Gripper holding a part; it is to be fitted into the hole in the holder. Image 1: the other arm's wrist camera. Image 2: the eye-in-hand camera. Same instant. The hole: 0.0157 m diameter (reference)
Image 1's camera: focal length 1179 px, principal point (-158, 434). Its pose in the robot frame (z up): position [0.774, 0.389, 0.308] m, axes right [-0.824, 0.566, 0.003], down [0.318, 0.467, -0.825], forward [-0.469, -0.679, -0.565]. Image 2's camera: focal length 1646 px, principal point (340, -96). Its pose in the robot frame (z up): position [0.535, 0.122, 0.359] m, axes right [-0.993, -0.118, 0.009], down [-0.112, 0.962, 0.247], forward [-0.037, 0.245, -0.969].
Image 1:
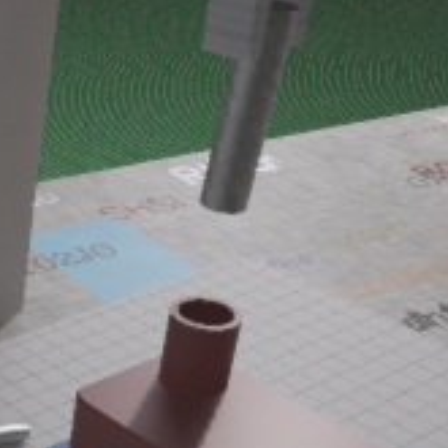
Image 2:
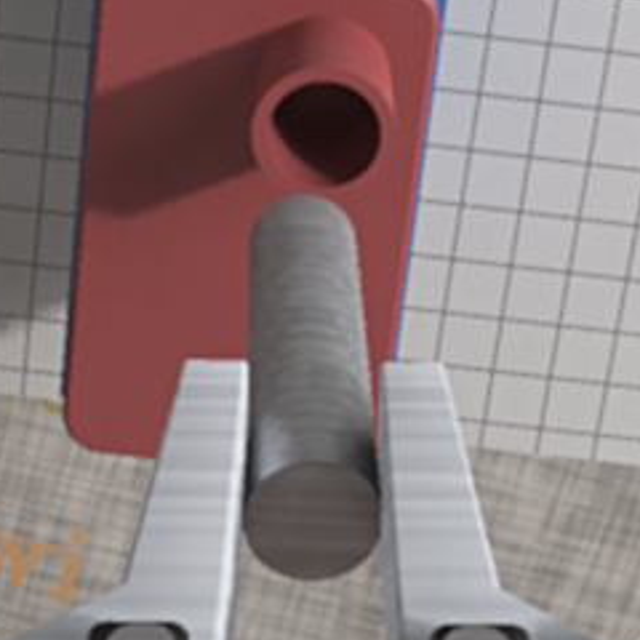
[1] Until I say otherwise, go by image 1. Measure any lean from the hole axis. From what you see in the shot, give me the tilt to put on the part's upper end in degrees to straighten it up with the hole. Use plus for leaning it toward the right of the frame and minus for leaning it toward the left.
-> -3°
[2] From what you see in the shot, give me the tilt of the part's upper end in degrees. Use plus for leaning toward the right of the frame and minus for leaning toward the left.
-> 3°
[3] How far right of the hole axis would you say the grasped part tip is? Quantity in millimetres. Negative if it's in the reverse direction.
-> -1.3
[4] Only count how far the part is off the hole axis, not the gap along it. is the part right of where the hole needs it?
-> no
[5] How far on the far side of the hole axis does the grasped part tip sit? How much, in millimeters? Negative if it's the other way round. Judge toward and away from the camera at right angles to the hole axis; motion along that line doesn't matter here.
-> -2.1
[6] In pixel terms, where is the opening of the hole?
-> (206, 312)
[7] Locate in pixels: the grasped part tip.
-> (222, 204)
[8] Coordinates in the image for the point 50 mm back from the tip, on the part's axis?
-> (271, 8)
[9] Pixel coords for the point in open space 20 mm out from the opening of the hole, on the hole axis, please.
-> (219, 246)
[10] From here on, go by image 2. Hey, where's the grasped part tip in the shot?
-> (302, 242)
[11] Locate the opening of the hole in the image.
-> (324, 135)
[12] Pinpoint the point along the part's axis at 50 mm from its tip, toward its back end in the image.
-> (313, 514)
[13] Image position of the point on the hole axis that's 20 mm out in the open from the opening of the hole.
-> (323, 196)
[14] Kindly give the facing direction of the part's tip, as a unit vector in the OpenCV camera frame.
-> [-0.04, -0.28, 0.96]
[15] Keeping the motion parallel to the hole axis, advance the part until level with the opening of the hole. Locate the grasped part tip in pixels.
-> (305, 134)
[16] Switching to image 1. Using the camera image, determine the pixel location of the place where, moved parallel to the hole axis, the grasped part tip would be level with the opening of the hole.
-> (200, 315)
